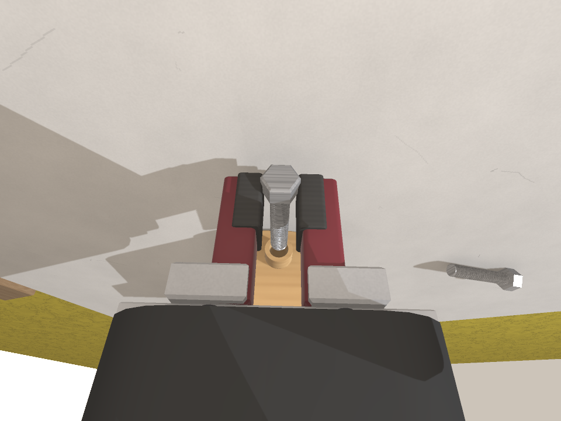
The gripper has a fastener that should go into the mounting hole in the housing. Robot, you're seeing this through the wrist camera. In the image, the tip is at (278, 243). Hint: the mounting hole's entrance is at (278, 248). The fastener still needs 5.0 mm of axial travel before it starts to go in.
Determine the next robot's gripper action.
It's lined up and straight, so guide it straight in.
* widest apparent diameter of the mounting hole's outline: 19 px
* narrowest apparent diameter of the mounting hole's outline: 17 px
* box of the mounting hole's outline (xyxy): [269, 240, 288, 257]
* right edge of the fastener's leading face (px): (287, 243)
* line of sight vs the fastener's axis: 28°
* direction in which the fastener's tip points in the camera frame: [-0.01, 0.57, 0.82]
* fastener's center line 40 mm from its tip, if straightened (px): (280, 191)
